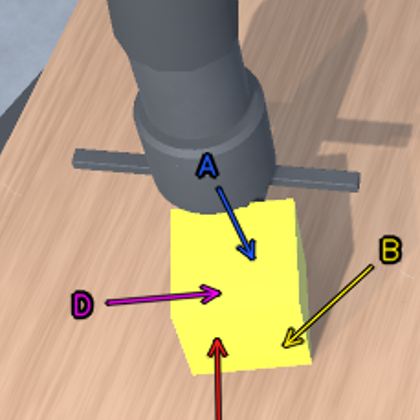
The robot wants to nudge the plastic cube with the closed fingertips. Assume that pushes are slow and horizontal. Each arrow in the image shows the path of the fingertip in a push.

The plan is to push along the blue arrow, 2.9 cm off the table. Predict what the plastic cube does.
It slides, and turns clockwise by about 10° (seen from above).
